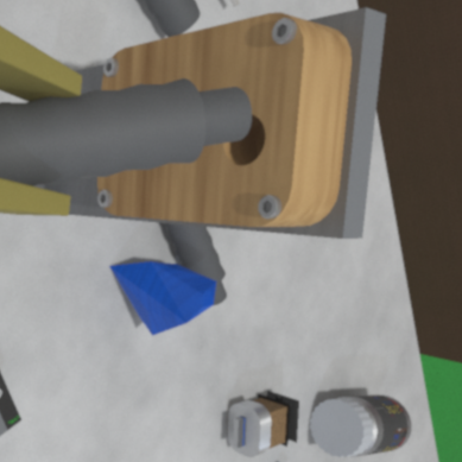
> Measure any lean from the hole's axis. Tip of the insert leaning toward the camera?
Yes
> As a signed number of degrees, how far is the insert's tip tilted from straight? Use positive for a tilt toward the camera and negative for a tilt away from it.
+18.0°
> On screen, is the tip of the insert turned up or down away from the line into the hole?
up
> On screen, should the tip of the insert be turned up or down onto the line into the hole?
down
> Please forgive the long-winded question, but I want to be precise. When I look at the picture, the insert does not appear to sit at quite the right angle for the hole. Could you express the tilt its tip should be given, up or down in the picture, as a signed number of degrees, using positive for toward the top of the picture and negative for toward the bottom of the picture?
-13.7°
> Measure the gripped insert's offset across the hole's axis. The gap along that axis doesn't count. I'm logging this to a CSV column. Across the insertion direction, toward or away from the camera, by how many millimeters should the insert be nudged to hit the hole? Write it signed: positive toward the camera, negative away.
-7
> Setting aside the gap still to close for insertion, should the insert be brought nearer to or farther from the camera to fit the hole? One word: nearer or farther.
farther
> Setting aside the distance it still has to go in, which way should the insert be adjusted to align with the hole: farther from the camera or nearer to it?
Farther
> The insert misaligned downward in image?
No
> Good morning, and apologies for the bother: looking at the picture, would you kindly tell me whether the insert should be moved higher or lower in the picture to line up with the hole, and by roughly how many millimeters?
Lower, by 6 mm
